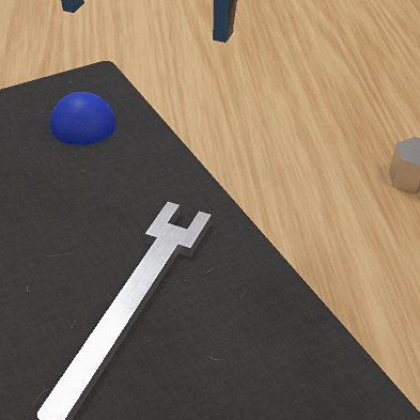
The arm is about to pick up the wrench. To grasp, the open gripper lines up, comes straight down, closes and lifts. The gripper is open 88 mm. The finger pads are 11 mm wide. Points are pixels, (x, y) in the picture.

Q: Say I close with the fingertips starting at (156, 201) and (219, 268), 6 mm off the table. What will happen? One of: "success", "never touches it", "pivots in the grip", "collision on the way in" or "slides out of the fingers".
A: pivots in the grip
